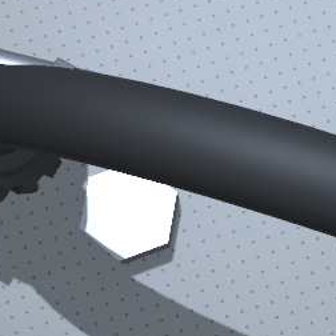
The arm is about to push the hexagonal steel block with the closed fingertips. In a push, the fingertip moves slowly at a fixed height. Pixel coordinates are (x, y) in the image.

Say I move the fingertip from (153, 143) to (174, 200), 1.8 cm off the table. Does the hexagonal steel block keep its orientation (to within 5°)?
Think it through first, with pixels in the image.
In the image, it goes mostly down.
The center of mass is at (130, 212).
The push's line passes right of the center of mass.
Pushing down, right of the center of mass, turns it clockwise.
Answer: No.
